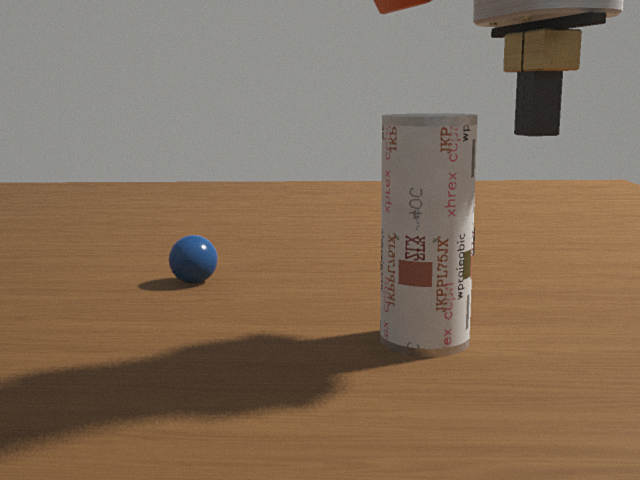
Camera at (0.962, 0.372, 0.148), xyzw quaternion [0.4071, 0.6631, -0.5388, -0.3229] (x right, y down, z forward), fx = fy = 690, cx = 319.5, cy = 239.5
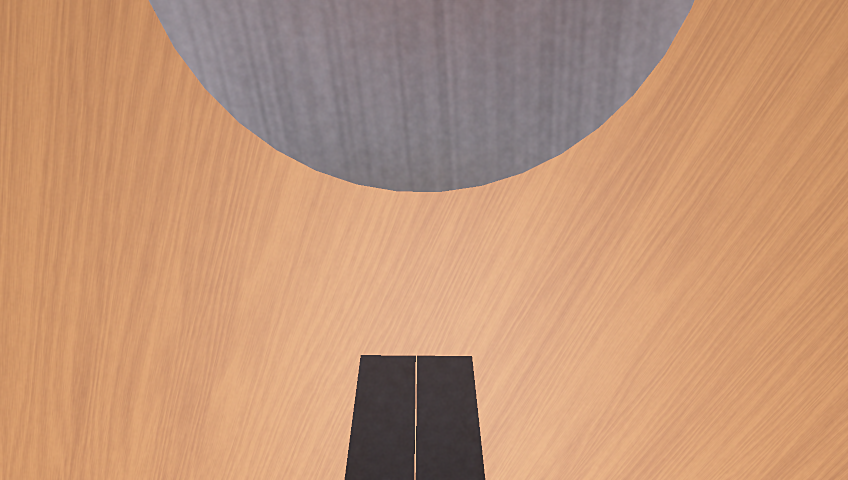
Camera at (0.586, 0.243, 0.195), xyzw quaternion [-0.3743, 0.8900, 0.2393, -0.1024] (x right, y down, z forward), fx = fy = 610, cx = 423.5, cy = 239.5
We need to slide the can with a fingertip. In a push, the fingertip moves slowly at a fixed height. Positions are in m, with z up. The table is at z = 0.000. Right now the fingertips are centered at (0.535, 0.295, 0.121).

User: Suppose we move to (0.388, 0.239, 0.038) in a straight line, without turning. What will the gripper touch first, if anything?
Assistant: Nothing
